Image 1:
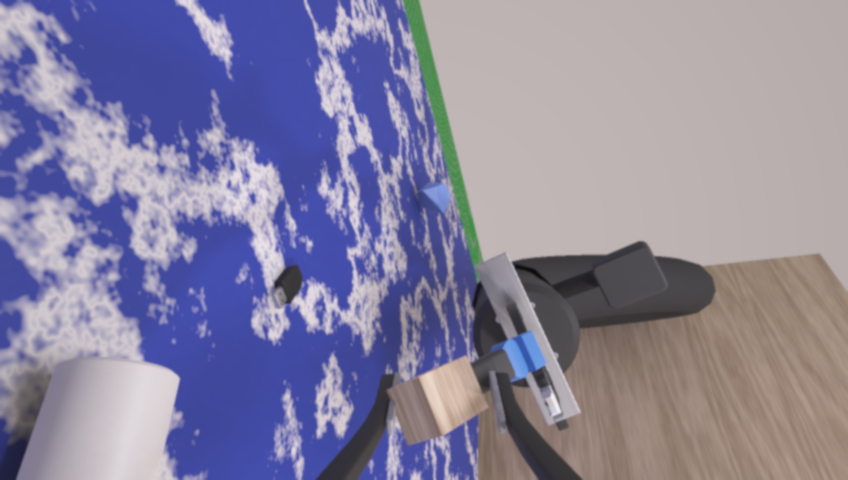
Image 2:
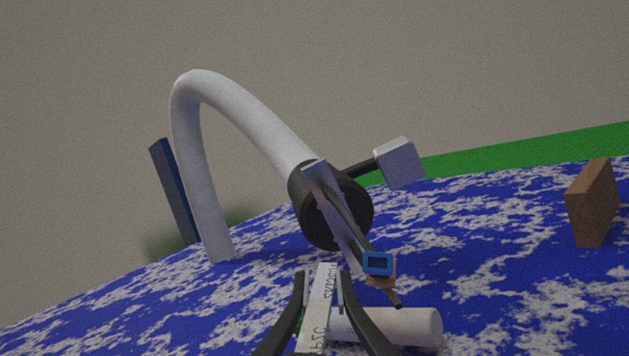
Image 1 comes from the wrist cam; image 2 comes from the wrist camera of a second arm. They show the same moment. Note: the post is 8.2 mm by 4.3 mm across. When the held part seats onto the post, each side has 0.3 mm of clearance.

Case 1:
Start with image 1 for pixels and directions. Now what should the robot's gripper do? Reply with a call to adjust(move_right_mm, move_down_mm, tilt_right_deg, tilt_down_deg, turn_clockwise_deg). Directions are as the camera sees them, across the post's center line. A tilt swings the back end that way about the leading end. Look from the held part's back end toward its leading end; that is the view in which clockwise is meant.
adjust(8.0, 20.9, 31, -9, 1)

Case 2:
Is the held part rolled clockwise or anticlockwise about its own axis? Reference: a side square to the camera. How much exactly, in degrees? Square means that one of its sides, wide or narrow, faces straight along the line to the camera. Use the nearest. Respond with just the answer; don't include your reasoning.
6 degrees clockwise

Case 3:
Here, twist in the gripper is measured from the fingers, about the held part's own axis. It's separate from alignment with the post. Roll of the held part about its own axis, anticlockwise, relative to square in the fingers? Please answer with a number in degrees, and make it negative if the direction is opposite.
28
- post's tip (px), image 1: [551, 405]
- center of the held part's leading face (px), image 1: [529, 350]
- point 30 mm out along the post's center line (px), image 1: [559, 428]
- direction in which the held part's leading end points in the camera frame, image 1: [0.66, -0.10, 0.75]
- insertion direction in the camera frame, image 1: [0.17, 0.07, 0.98]
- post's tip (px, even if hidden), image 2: [328, 265]
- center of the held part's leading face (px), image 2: [377, 262]
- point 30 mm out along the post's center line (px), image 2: [334, 240]
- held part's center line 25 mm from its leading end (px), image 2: [379, 268]
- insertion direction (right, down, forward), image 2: [-0.14, 0.24, -0.96]
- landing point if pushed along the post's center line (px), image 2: [377, 265]
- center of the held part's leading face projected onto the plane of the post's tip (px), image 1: [529, 349]
